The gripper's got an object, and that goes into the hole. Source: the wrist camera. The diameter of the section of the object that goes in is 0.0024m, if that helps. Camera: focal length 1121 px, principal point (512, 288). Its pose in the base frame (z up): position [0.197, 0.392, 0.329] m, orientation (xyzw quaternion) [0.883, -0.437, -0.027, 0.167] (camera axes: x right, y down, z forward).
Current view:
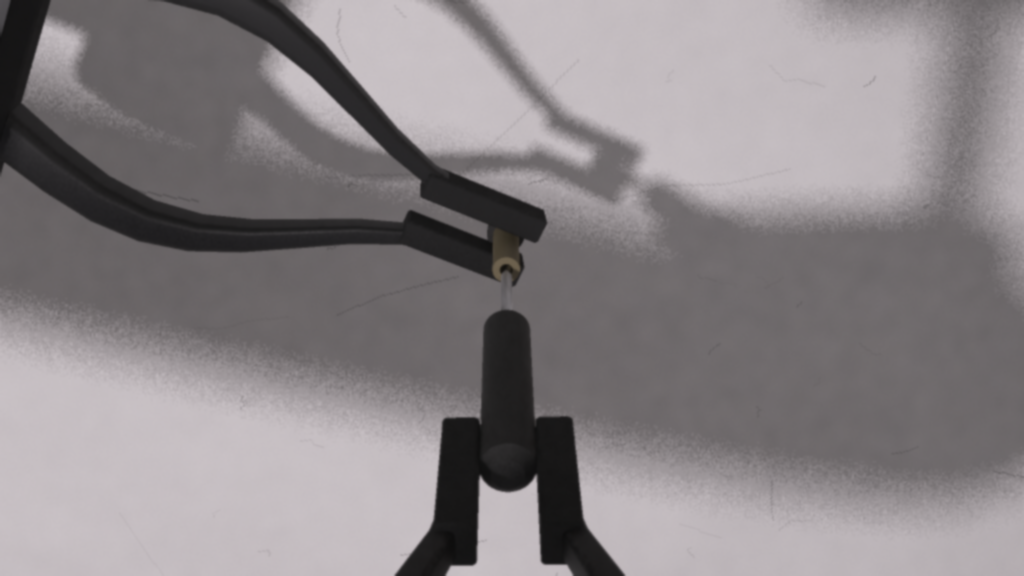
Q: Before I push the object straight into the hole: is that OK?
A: Yes. It's lined up and straight, so slide it straight in.
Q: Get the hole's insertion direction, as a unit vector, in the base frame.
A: [0.14, 0.00, -0.99]
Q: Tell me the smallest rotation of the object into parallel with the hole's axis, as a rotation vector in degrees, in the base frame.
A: [0, 0, 0]
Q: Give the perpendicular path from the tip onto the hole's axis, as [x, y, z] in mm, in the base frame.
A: [0.0, 0.0, 0.0]
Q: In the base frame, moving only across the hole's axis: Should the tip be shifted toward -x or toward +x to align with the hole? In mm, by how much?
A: 0.0 mm
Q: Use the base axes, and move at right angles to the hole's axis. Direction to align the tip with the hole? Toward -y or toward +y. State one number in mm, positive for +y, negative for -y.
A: 0.0
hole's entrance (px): (506, 269)
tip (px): (506, 270)
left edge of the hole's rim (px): (499, 270)
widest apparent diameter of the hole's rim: 14 px
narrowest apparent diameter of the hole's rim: 12 px
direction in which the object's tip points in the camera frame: [-0.01, -0.43, 0.91]
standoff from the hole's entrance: 0.2 mm
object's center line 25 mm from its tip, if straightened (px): (506, 319)
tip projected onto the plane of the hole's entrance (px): (506, 269)
